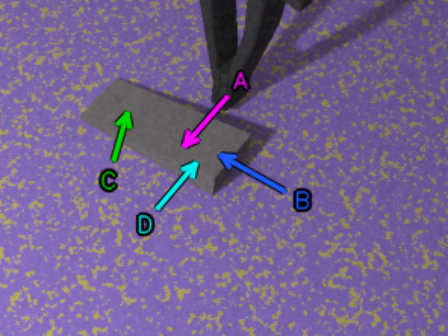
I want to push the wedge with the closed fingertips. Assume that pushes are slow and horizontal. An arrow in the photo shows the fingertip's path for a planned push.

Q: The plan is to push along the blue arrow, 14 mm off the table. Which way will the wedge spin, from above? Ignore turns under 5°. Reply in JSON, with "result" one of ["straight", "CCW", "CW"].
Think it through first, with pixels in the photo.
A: The push goes from (283, 190) to (221, 155).
In the photo, it goes mostly left.
The center of mass is at (179, 138). Projected to the push's height, it's at (179, 132).
The push's line passes through the center of mass.
Pushing left, through the center of mass, slides it with almost no turn.
Answer: {"result": "straight"}
